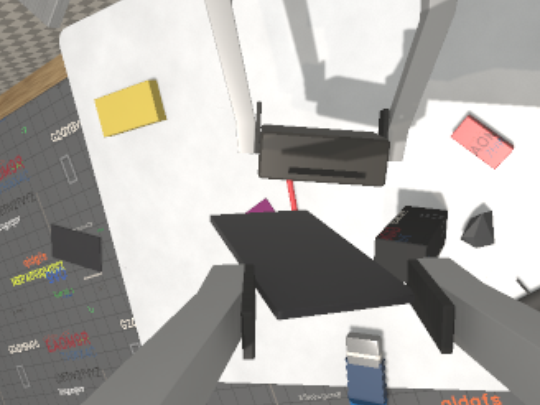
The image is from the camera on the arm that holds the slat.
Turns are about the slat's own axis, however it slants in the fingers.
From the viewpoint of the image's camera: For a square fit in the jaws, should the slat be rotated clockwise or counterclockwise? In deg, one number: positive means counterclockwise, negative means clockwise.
5
